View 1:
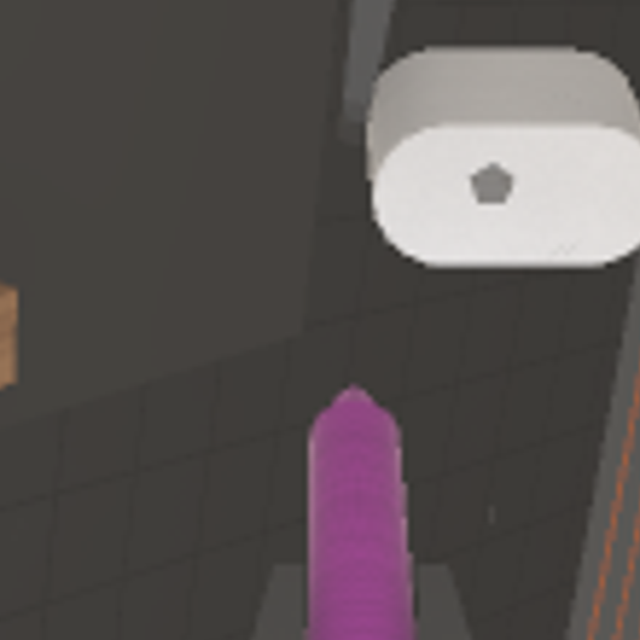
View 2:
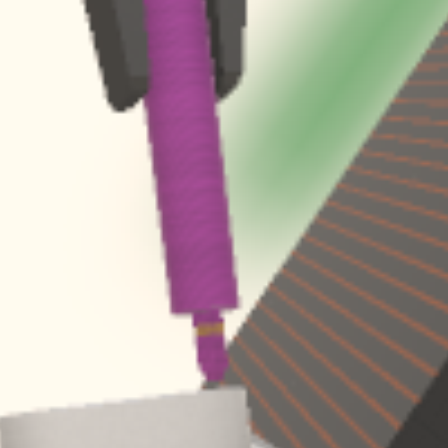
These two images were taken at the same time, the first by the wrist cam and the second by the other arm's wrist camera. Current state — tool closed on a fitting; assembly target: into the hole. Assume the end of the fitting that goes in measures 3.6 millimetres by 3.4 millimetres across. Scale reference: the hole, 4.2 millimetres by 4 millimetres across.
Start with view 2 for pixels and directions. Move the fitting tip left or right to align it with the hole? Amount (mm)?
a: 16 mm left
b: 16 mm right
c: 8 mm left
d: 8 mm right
c
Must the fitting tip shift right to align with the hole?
No
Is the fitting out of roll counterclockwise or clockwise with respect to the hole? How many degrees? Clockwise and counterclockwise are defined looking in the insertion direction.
Can't tell exactly from this view: somewhere between 17° clockwise and 21° counterclockwise. A closer look or another angle would help.
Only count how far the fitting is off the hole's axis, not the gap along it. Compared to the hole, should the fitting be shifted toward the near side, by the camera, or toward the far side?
Toward the near side, 22 mm.
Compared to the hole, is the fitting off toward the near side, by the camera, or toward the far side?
Toward the far side, 22 mm.
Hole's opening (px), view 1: (492,184)
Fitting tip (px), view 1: (353,394)
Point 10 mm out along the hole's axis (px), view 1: (501,233)
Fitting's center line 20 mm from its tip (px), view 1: (356,513)
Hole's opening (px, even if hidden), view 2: (146,398)
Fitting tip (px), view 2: (213,380)
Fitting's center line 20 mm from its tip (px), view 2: (193,210)
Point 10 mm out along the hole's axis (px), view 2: (134,302)
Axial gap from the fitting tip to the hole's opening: 2 mm
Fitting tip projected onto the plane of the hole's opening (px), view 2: (215,396)
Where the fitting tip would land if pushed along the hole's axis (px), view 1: (352,385)
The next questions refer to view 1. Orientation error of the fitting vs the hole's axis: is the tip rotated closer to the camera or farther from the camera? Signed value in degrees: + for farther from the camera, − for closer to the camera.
0
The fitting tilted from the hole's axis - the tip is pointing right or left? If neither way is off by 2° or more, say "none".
none
